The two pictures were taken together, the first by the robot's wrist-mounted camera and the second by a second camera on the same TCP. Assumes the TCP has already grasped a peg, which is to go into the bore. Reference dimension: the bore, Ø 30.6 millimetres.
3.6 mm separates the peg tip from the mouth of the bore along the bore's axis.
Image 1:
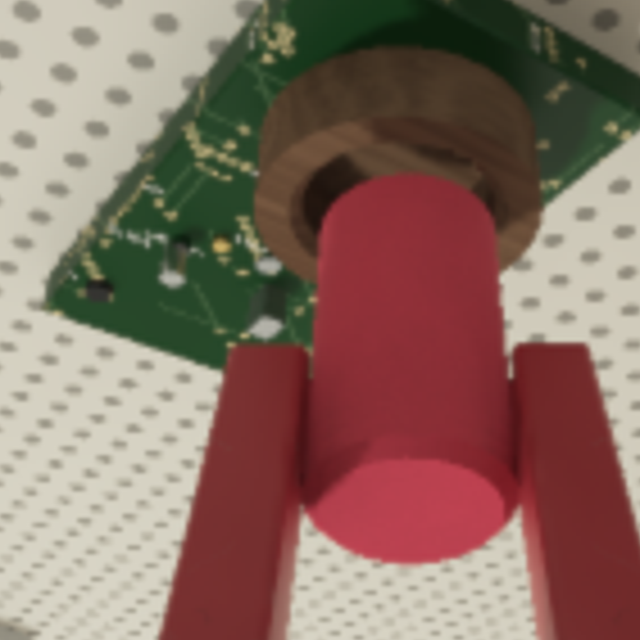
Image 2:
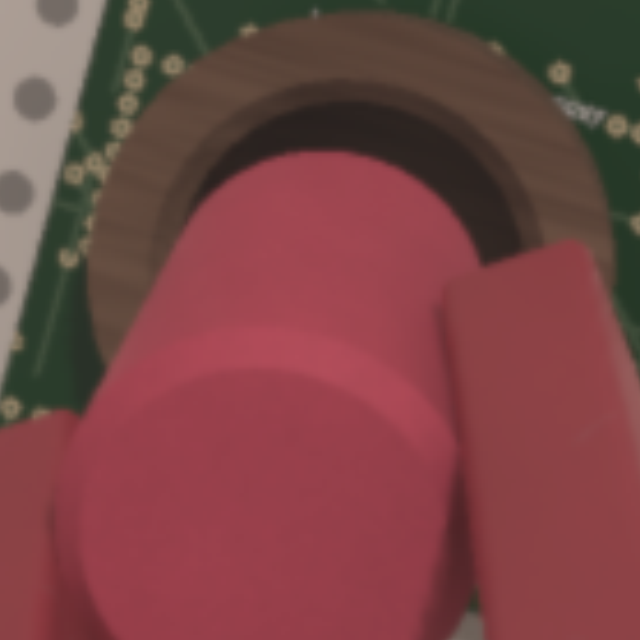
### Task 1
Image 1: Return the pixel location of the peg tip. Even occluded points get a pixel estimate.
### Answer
[408, 232]
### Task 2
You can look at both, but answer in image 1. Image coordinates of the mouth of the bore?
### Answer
[398, 217]
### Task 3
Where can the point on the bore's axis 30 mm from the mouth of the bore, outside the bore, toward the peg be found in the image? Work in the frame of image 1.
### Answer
[398, 380]
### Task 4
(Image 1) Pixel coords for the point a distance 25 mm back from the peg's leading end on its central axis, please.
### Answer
[409, 352]
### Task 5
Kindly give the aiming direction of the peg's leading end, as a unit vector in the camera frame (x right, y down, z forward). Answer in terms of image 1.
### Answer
[0.01, -0.68, 0.73]
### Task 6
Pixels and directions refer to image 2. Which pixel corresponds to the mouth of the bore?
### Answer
[345, 279]
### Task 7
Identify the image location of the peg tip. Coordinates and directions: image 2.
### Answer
[326, 301]
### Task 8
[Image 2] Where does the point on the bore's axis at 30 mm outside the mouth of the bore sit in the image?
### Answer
[295, 338]
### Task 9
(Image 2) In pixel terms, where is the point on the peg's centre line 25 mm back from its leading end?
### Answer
[300, 400]
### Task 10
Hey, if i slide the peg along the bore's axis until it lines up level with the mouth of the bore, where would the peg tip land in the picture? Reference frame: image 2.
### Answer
[332, 294]
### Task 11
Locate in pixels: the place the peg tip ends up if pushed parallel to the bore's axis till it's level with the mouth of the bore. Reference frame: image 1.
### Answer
[408, 214]
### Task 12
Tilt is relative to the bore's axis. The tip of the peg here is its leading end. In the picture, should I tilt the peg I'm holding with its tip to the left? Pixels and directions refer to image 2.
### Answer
No
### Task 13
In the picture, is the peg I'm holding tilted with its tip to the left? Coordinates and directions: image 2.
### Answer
Yes
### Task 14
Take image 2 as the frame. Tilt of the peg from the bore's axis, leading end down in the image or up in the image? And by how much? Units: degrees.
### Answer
8° up
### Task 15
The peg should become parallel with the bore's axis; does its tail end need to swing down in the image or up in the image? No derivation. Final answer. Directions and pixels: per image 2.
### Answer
up
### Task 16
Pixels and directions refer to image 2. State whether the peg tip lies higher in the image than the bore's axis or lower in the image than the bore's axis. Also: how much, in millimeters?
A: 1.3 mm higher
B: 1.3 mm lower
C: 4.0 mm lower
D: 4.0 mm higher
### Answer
B
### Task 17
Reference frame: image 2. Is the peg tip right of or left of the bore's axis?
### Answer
left
